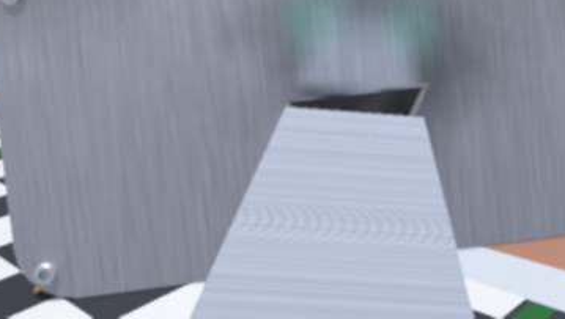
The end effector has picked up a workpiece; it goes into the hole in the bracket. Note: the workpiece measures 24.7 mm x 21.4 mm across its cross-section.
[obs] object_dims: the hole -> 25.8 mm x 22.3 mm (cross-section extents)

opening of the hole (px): (360, 133)
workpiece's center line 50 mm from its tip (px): (338, 292)
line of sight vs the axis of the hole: 16°
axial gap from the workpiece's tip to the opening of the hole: 9.2 mm
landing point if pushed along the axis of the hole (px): (352, 136)
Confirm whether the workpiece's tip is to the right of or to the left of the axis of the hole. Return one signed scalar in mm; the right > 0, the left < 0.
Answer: -1.4
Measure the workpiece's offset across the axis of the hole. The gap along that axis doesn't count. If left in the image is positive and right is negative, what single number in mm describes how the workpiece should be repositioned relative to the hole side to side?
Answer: -1.4 mm
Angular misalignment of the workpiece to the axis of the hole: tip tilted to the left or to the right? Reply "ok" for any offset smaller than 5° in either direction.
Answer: ok
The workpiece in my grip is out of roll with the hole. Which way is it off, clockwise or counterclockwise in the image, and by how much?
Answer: Clockwise, by 11°.
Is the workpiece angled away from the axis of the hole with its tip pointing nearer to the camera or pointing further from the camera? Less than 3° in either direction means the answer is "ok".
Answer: ok
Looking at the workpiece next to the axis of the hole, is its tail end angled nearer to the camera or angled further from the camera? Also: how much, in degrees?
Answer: 0°
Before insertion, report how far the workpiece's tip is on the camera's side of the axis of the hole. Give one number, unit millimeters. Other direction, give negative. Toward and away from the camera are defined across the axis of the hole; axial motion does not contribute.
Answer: -0.6
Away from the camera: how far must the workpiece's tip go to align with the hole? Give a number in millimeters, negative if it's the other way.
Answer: -0.6
